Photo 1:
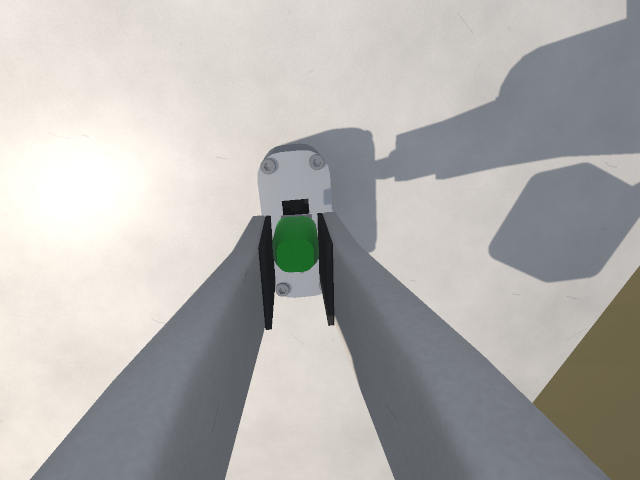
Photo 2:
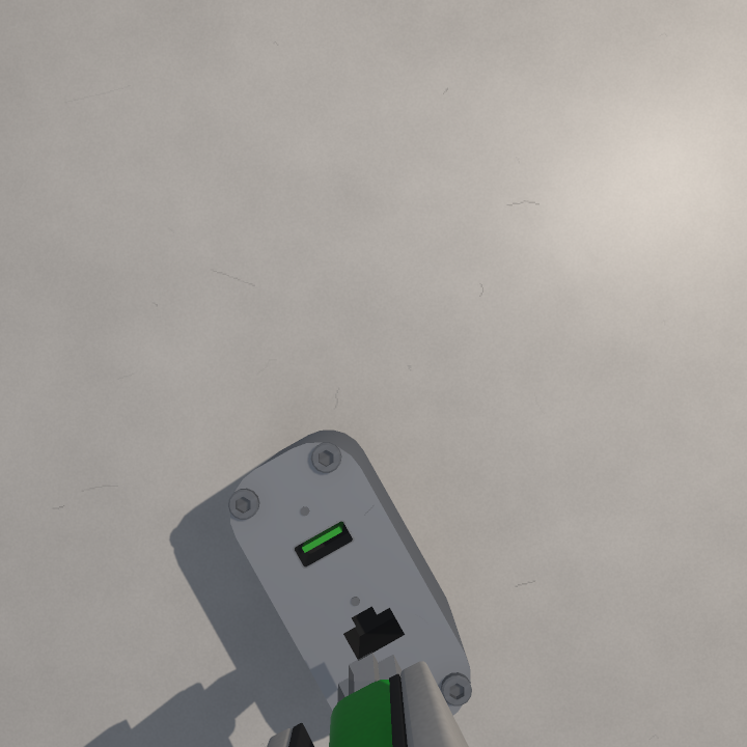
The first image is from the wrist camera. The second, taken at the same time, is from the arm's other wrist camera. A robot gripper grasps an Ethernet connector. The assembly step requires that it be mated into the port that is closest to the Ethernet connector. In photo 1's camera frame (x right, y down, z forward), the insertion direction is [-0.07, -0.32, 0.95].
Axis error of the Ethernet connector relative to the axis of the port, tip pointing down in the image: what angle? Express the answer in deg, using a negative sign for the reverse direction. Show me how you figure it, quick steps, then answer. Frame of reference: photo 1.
Tip at (296, 222)
30 mm back along its center line: (295, 248)
If it were straight, that would be at (299, 249)
The difference has a component of 1.1 px up in the image
At about 3.03 px/mm, that's 1.1 / 3.03 = 0.4 mm
Its back end leans asin(0.4 / 30) = 1° that way, so its tip points down in the image
Answer: 1
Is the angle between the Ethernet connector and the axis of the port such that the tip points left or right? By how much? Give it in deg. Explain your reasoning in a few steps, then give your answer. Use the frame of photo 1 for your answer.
Tip at (296, 222)
30 mm back along its center line: (295, 248)
If it were straight, that would be at (299, 249)
The difference has a component of 3.2 px left
At about 3.22 px/mm, that's 3.2 / 3.22 = 1.0 mm
Its back end leans asin(1.0 / 30) = 2° that way, so its tip points right
Answer: 2° right
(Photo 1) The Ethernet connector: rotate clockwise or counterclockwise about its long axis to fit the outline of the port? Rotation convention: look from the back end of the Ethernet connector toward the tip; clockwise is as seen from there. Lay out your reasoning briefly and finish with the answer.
Across its tip, its midline runs from (281, 223) to (311, 222)
Matched to the port, that would run from (282, 224) to (311, 221)
So it's rolled about 2° clockwise
Answer: Counterclockwise
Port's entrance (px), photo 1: (295, 207)
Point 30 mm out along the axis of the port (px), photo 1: (297, 226)
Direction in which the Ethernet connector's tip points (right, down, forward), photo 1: [-0.03, -0.30, 0.95]
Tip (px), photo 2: (373, 683)
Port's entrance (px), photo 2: (374, 634)
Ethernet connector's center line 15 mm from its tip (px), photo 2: (376, 722)
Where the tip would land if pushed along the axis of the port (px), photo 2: (373, 634)
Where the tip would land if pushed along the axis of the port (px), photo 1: (295, 207)
